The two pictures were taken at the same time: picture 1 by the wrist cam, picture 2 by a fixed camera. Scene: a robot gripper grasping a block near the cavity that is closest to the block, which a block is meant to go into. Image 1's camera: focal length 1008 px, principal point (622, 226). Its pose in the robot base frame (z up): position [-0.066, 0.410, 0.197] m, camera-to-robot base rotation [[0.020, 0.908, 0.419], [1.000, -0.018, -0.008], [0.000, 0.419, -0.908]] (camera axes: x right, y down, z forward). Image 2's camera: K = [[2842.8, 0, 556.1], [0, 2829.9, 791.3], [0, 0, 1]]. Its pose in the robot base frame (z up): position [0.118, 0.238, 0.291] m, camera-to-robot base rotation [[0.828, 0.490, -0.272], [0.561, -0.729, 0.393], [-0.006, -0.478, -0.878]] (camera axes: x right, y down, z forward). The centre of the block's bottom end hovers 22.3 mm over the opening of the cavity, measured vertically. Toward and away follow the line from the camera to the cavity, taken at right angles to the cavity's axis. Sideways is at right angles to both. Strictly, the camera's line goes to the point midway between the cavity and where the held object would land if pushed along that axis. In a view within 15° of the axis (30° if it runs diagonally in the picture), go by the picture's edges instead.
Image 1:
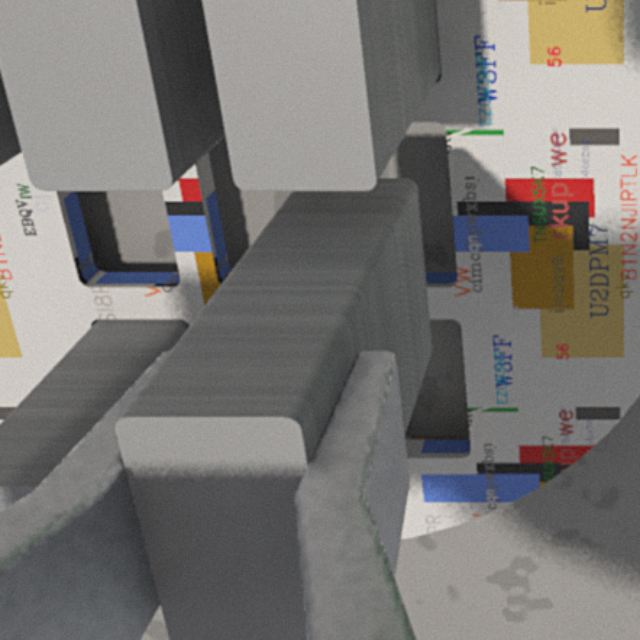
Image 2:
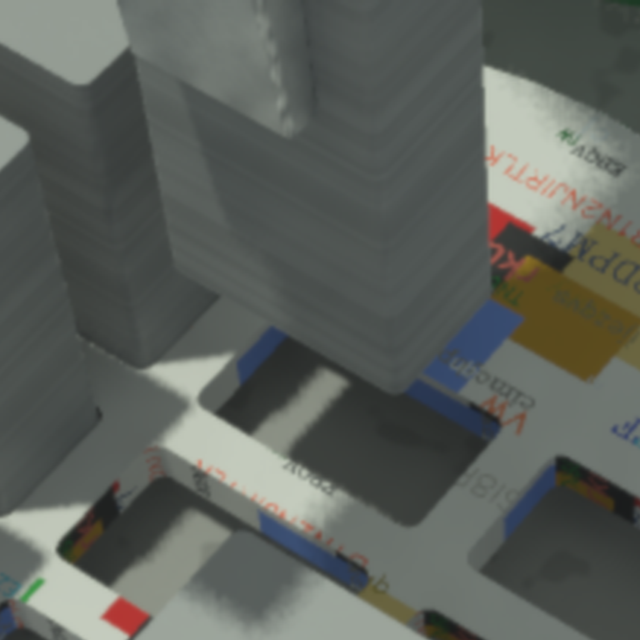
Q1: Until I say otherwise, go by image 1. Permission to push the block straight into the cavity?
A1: Yes. It's lined up and straight, so push it straight in.

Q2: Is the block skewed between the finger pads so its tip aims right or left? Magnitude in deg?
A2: 0°

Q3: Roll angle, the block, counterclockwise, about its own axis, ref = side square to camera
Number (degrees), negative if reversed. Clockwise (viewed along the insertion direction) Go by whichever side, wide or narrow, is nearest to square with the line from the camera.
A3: 29

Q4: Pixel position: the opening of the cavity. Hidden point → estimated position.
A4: (399, 207)

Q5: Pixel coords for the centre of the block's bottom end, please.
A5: (367, 270)

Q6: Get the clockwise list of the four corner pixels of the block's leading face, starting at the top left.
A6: (296, 178), (416, 178), (433, 355), (323, 355)

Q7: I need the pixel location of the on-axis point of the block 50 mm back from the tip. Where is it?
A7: (249, 510)

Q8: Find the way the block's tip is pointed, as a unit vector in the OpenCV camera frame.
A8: [0.00, -0.42, 0.91]

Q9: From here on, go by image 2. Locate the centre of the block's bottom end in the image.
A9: (332, 277)

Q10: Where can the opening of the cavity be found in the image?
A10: (349, 412)

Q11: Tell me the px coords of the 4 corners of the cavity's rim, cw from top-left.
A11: (289, 296), (508, 422), (411, 533), (190, 401)

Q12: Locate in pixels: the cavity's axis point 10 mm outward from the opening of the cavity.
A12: (342, 354)

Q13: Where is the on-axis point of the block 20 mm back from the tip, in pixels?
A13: (316, 139)

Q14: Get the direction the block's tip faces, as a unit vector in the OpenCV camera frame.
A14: [0.00, 0.48, 0.88]

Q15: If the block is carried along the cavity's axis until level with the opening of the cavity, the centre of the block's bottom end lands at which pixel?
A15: (348, 411)

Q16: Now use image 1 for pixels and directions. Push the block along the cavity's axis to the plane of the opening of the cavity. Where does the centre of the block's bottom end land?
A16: (399, 207)

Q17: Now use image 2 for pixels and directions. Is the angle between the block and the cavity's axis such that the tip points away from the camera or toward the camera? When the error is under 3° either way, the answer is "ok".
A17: ok
